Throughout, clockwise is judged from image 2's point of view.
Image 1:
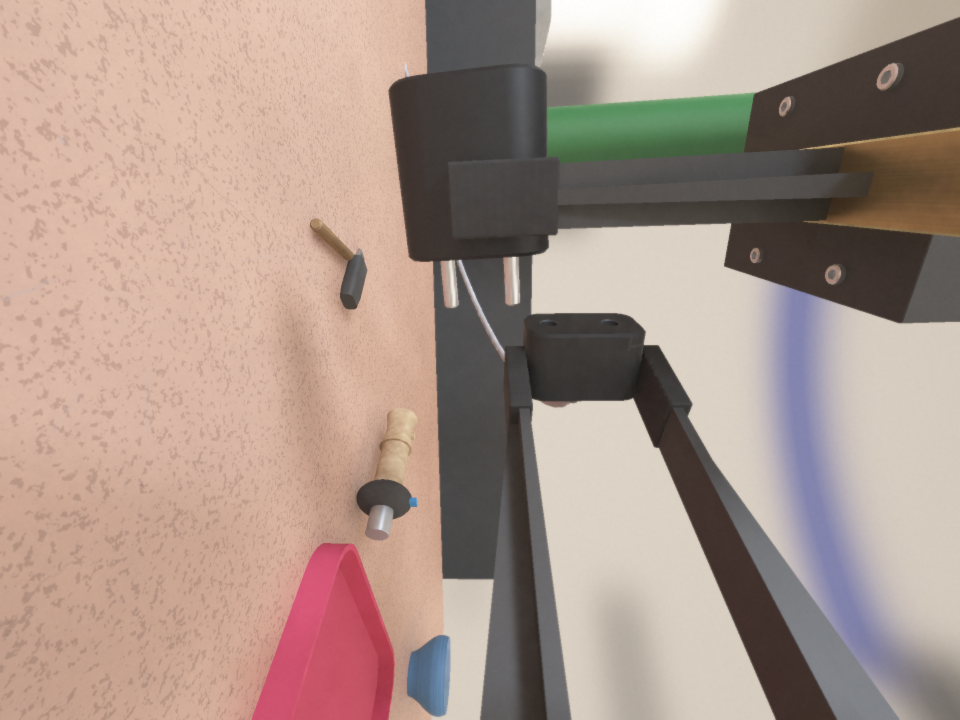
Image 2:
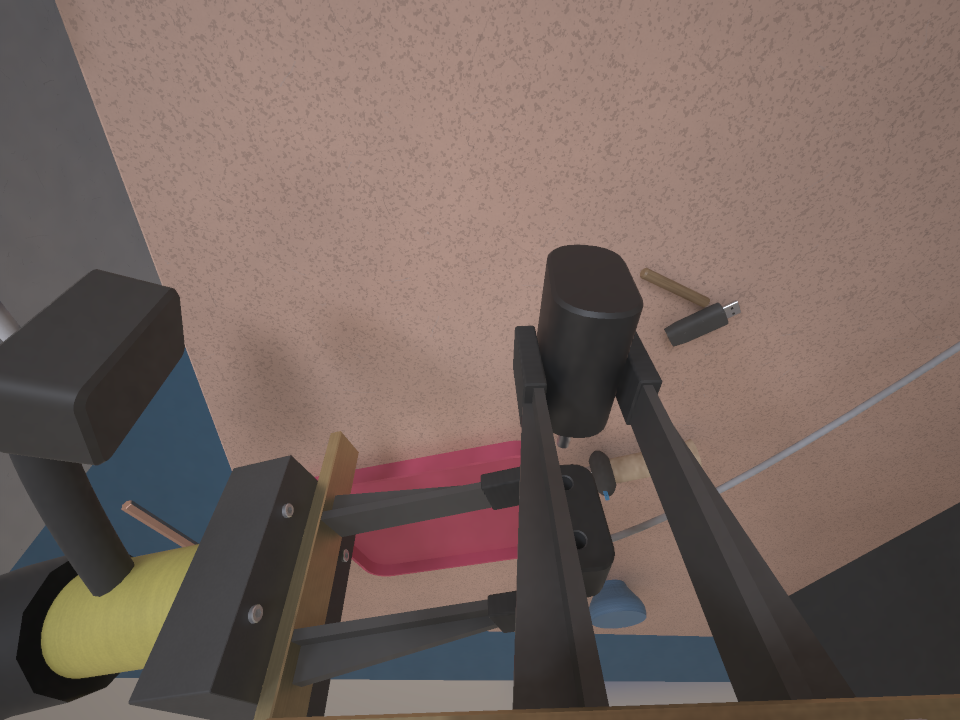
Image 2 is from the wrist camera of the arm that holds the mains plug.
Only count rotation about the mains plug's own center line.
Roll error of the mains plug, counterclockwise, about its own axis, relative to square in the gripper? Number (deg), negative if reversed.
-5
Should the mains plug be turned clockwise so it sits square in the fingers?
No
